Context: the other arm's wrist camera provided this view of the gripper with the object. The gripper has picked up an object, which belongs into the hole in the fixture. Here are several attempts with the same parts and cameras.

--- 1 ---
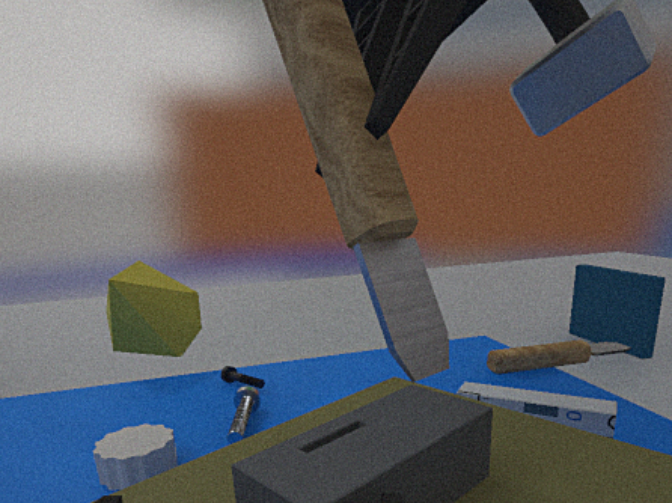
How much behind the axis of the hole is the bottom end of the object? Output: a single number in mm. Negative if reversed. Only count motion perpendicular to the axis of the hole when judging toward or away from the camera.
-4.2
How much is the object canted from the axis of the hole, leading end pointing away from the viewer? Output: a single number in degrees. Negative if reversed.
-19
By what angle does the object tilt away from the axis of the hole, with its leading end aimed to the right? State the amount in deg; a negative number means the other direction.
18
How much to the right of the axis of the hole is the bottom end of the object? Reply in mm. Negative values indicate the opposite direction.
23.6
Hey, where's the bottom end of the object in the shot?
(431, 375)
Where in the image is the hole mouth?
(334, 435)
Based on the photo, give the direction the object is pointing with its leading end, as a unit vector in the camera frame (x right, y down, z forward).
[0.32, 0.95, -0.02]

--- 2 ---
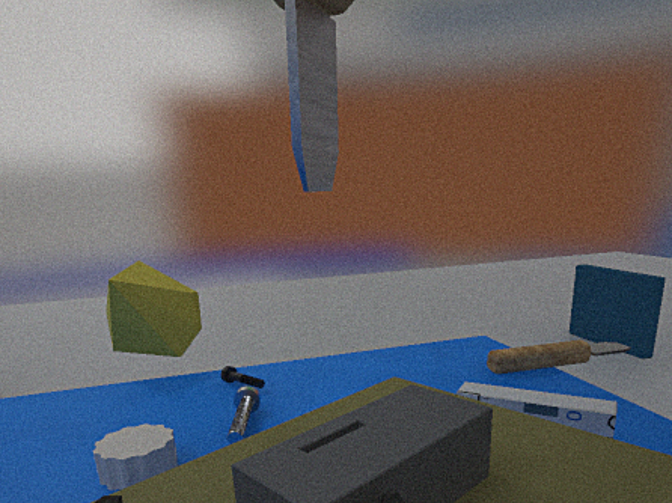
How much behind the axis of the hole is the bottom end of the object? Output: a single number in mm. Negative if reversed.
-3.0
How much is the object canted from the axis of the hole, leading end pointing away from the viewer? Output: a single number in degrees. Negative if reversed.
1
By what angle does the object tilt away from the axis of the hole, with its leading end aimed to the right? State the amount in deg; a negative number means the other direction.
-1
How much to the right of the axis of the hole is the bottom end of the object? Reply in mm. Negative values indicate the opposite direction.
-0.7
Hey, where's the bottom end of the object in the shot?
(318, 191)
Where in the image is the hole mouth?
(334, 435)
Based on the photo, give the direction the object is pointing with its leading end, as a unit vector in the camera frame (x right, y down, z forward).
[0.02, 0.94, 0.34]

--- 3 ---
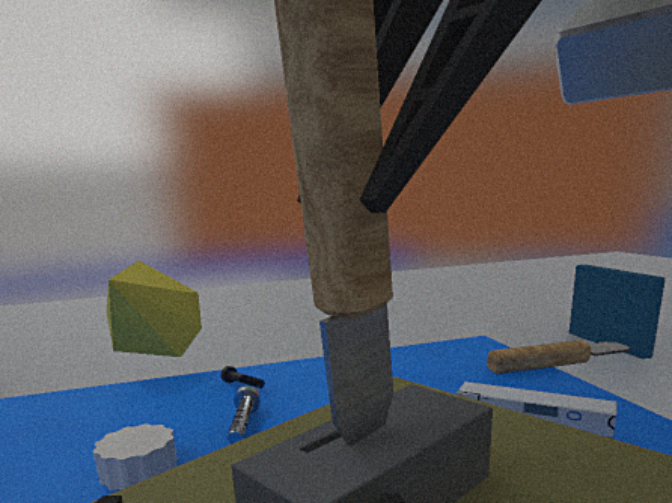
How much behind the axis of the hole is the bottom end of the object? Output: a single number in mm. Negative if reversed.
-1.9
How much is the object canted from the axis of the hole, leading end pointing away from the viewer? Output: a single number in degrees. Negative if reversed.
4
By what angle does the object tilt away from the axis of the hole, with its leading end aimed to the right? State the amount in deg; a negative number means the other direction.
4
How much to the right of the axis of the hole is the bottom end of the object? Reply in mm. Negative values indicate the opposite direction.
8.2
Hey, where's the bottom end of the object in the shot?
(367, 434)
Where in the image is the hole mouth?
(334, 435)
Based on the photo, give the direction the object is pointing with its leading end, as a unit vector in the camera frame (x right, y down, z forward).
[0.10, 0.91, 0.40]

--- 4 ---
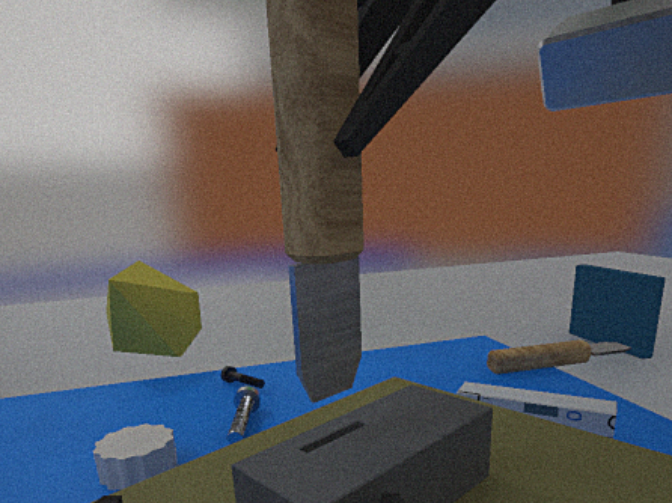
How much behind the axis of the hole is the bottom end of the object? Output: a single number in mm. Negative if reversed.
0.0
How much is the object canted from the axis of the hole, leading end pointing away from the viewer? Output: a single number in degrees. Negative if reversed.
0
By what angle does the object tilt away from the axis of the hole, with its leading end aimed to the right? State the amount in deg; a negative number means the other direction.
0
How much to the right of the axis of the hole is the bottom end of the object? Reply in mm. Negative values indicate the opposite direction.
0.0
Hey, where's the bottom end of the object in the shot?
(332, 394)
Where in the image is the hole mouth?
(334, 435)
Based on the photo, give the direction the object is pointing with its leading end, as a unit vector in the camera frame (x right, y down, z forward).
[0.04, 0.94, 0.33]

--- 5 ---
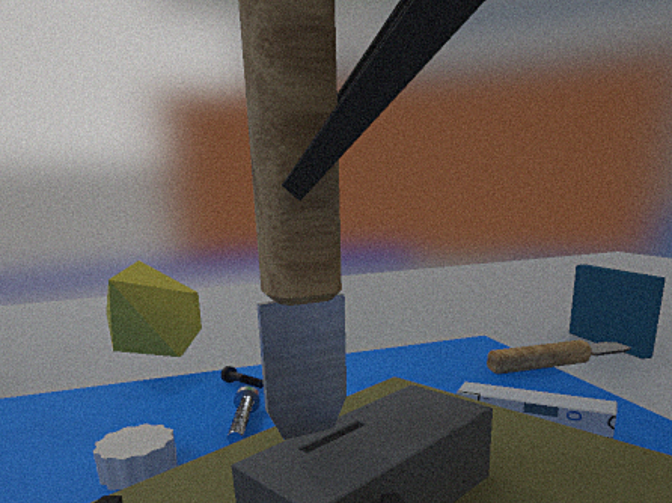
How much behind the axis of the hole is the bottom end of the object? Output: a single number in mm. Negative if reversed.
-5.7
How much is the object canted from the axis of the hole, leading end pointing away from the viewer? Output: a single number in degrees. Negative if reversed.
1
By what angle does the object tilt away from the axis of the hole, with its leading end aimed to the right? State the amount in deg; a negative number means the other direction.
-1
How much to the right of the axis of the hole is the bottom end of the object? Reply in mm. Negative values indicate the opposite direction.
-6.2
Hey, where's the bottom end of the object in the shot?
(308, 433)
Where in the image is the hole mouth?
(334, 435)
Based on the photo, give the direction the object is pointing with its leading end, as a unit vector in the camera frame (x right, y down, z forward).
[0.02, 0.94, 0.34]

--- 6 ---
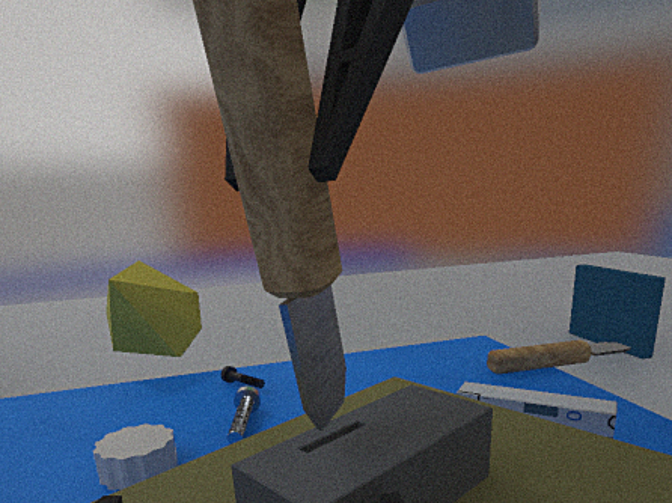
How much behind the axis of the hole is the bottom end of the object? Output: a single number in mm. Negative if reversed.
-3.4
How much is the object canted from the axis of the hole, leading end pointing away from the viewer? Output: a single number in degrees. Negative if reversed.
8
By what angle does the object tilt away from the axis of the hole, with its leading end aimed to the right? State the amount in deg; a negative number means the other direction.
7
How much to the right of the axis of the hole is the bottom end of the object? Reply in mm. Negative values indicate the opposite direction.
-0.4
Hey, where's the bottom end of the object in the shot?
(331, 415)
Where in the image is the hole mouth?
(334, 435)
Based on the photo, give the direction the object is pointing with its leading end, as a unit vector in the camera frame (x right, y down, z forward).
[0.16, 0.88, 0.45]

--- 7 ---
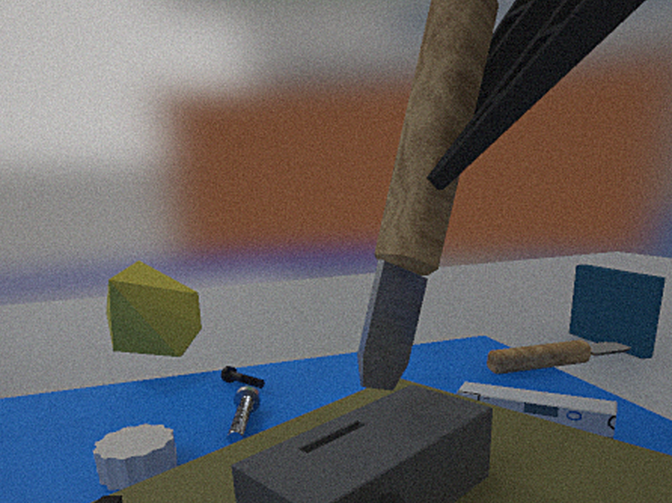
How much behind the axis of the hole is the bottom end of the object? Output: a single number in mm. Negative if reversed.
12.4
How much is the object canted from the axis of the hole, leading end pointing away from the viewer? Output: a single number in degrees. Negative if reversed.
-16
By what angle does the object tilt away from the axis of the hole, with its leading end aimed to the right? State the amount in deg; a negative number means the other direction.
-15
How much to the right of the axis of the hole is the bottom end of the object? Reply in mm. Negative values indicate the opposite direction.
11.6
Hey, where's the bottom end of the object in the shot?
(377, 388)
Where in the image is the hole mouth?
(334, 435)
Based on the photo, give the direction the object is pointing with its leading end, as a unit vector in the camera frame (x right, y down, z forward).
[-0.22, 0.97, 0.06]
